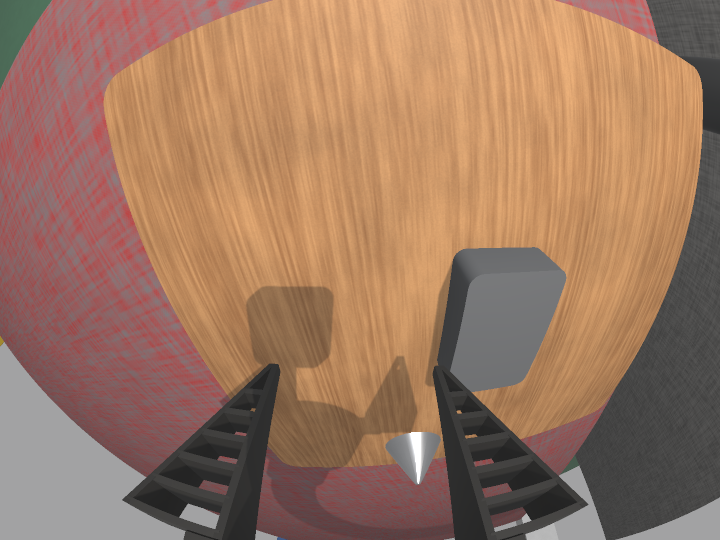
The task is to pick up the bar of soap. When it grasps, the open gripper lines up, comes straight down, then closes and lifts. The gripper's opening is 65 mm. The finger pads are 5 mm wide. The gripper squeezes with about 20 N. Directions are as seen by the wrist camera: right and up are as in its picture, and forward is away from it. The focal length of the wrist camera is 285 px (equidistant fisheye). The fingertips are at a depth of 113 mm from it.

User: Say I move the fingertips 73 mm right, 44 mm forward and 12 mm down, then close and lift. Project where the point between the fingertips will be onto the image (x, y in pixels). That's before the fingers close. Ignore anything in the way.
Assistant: (478, 359)

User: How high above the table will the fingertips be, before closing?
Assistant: 10 mm

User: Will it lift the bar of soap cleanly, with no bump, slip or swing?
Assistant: Yes.
